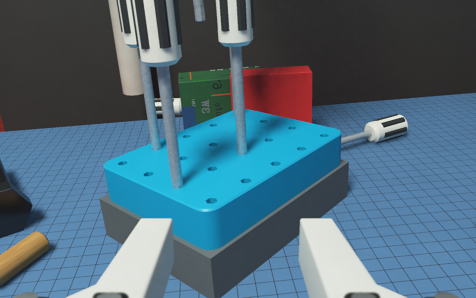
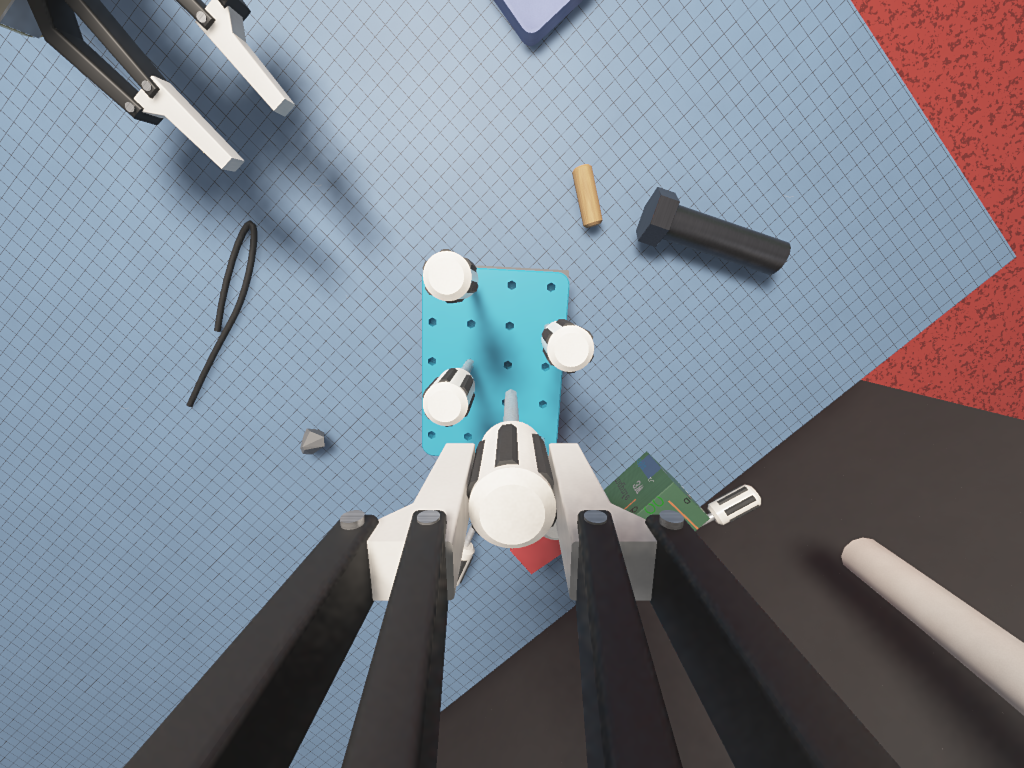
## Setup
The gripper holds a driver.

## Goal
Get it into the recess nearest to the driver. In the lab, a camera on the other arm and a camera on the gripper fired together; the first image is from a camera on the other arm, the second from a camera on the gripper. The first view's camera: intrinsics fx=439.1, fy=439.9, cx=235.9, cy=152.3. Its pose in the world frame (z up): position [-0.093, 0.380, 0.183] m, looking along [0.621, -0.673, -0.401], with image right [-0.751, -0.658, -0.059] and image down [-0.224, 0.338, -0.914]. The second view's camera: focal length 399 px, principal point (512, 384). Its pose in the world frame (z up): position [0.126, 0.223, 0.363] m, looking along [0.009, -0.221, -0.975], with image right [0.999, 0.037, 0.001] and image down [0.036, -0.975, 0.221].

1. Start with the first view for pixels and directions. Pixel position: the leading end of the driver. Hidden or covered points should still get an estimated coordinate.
(200, 20)

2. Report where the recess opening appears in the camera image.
(213, 144)

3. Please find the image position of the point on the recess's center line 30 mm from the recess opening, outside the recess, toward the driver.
(209, 106)

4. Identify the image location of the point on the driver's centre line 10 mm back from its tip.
(198, 5)

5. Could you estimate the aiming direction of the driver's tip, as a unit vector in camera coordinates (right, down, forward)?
[0.08, 0.91, 0.41]

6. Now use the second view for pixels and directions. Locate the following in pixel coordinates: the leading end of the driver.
(511, 394)

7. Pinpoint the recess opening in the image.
(507, 365)

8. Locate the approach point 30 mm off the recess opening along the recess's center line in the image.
(507, 372)

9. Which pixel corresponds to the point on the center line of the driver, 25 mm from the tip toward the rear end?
(511, 406)

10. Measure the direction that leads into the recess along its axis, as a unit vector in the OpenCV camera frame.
[0.00, -0.22, 0.98]

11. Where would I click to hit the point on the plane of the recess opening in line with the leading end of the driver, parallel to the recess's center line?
(511, 366)

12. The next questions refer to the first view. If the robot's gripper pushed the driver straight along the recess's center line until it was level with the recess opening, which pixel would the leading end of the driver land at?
(211, 143)

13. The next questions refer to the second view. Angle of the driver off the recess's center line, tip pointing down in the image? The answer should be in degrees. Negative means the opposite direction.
1

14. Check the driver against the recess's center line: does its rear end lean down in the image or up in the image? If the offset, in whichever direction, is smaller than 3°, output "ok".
ok

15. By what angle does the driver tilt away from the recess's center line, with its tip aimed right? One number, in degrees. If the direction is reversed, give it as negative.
0

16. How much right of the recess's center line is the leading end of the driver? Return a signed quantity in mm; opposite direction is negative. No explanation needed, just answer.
3

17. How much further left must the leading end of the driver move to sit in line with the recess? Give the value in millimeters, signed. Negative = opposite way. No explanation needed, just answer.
3

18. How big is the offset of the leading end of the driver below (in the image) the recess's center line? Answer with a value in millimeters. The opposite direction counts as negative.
1
